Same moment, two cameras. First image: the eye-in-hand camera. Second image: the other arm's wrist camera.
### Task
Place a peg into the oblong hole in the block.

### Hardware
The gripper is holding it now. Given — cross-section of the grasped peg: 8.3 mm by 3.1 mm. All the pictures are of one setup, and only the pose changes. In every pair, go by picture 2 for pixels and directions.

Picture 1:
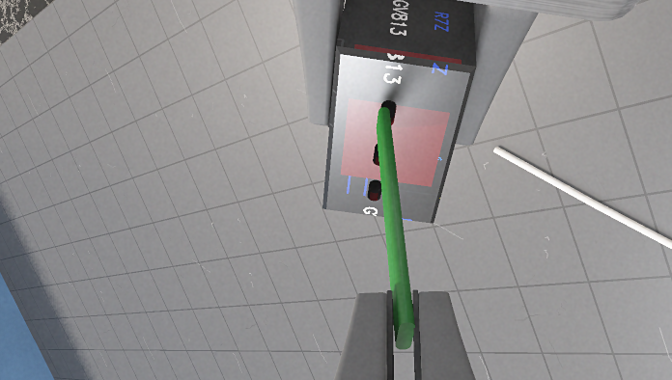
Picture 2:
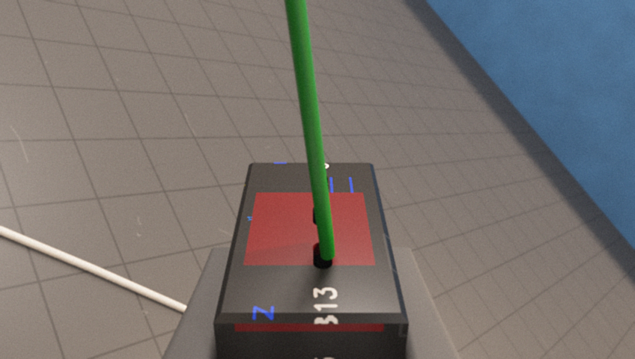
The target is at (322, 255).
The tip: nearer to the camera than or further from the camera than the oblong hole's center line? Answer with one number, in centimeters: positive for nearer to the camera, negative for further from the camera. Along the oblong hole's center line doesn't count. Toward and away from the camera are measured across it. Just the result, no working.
-0.14
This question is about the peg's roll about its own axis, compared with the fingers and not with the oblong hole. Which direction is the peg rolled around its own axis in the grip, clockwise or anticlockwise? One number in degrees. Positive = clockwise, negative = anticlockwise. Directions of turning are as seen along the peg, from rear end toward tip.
8
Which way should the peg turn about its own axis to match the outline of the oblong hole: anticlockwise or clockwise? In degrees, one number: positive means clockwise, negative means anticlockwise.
1
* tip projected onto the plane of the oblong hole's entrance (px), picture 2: (327, 251)
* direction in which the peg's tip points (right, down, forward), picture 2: [0.11, 0.81, 0.58]
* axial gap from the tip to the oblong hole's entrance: 0.13 cm

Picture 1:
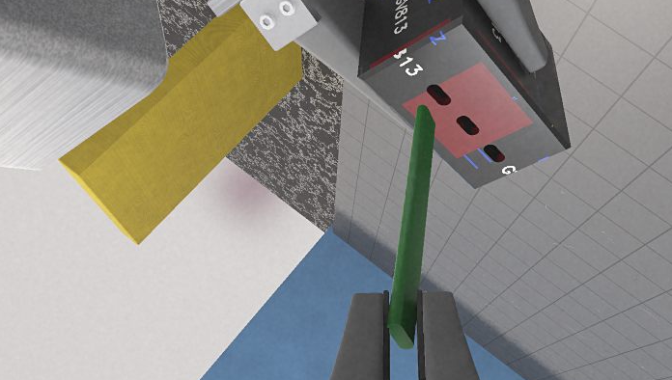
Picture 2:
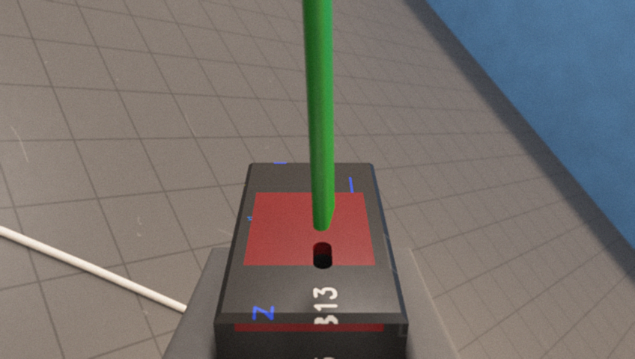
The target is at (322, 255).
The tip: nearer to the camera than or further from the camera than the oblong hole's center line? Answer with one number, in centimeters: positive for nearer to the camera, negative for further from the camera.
0.63
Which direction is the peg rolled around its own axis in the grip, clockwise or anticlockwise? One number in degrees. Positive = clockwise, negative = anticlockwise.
-23
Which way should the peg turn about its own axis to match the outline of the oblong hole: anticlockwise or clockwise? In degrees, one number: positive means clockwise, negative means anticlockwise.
-13
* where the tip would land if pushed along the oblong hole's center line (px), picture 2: (323, 274)
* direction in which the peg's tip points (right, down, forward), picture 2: [0.04, 0.78, 0.62]
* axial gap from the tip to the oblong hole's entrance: 1.42 cm

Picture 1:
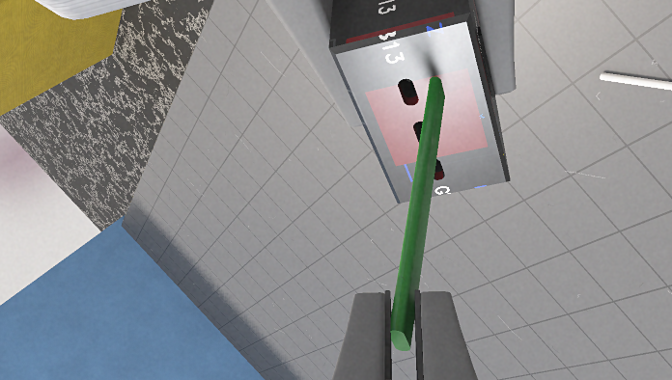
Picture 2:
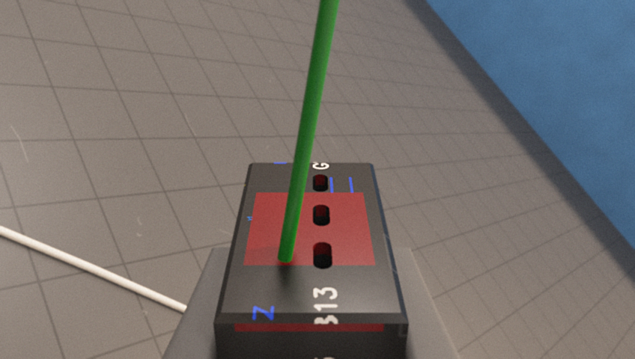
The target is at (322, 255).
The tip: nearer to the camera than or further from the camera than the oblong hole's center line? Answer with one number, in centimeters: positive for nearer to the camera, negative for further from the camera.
0.00
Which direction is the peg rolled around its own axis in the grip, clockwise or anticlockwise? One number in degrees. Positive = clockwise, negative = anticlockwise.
-13
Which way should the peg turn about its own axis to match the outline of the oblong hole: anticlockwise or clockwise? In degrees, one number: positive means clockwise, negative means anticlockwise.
-3
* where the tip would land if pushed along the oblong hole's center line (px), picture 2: (285, 255)
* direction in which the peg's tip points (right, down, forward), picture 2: [-0.16, 0.86, 0.48]
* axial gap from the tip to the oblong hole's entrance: 0.14 cm

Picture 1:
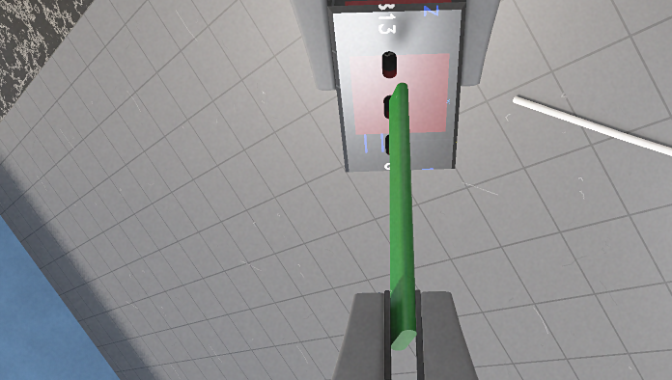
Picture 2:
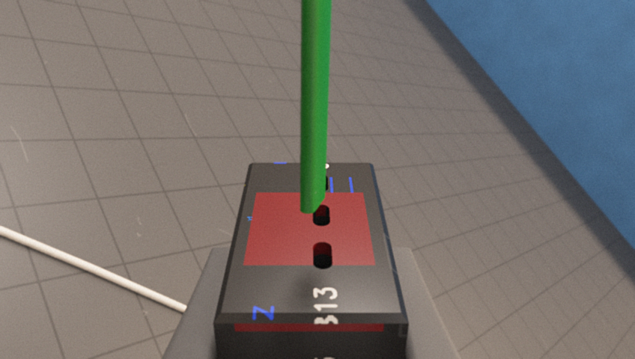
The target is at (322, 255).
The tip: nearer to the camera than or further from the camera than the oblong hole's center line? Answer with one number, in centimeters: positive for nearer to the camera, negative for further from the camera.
0.08
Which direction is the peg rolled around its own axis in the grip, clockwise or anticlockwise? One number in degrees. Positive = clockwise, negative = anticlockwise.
22
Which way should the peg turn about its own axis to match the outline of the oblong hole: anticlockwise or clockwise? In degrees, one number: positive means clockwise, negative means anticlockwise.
-22
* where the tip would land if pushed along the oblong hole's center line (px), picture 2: (312, 257)
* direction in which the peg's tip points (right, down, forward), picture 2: [-0.02, 0.88, 0.48]
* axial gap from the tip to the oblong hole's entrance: 1.35 cm
